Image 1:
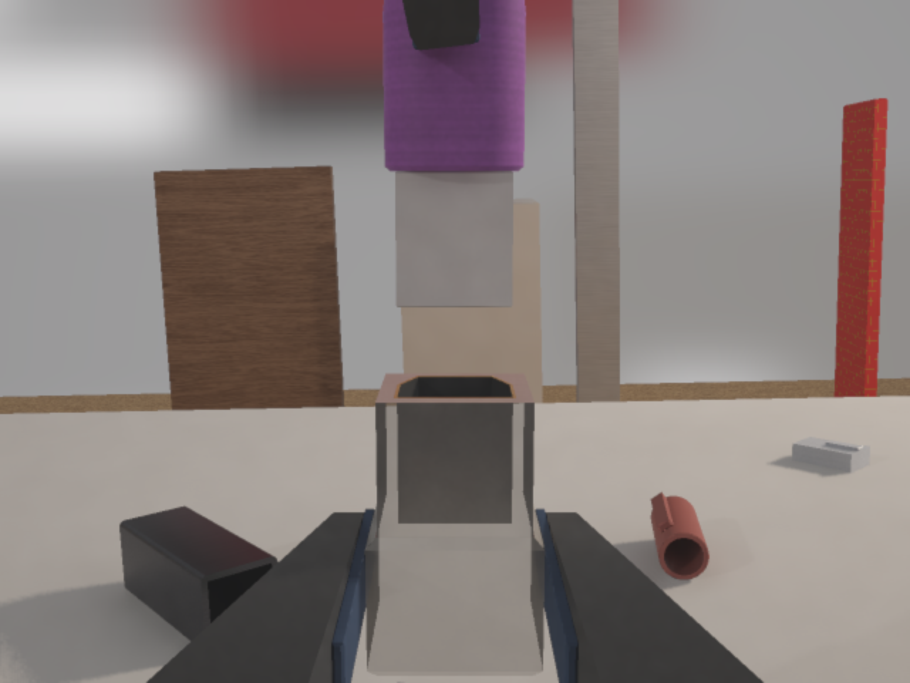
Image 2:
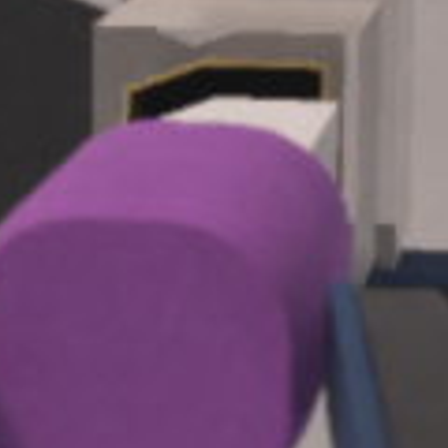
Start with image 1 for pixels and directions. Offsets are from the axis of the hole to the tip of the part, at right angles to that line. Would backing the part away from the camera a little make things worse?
No

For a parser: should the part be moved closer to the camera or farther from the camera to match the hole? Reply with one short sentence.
It should be moved farther from the camera.
